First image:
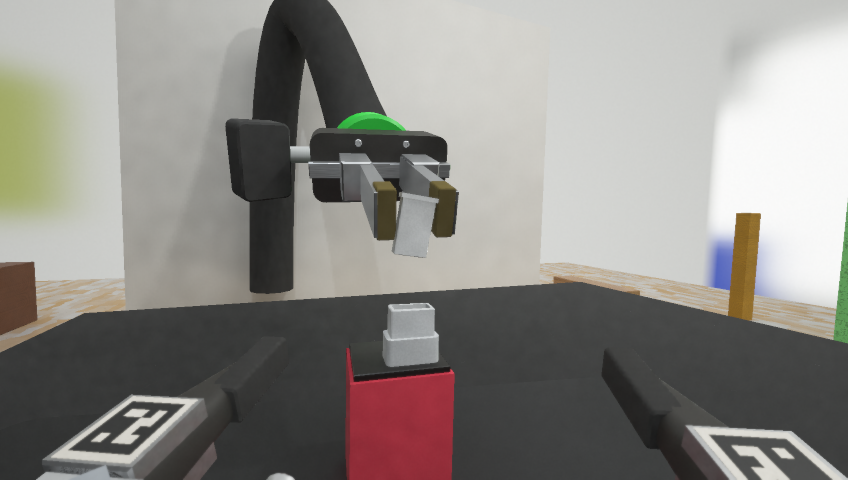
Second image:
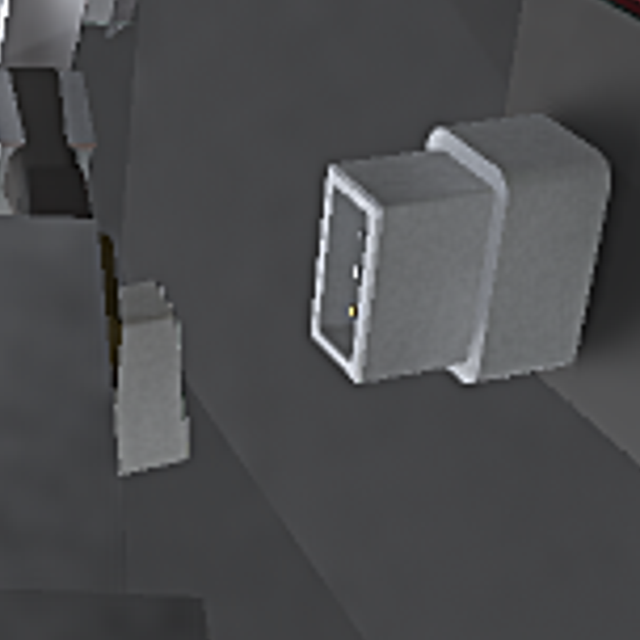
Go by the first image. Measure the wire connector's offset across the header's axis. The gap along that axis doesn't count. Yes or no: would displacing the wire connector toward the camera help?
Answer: Yes

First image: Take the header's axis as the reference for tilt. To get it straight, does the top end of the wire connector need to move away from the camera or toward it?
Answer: Away

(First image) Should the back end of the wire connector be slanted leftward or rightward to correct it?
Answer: It should be slanted leftward.

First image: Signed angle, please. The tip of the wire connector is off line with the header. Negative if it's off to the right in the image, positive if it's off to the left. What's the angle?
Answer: 9°

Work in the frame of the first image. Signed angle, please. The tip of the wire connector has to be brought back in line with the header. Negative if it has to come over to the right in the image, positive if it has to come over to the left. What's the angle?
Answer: -9°

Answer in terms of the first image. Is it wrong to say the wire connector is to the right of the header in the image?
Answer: Yes
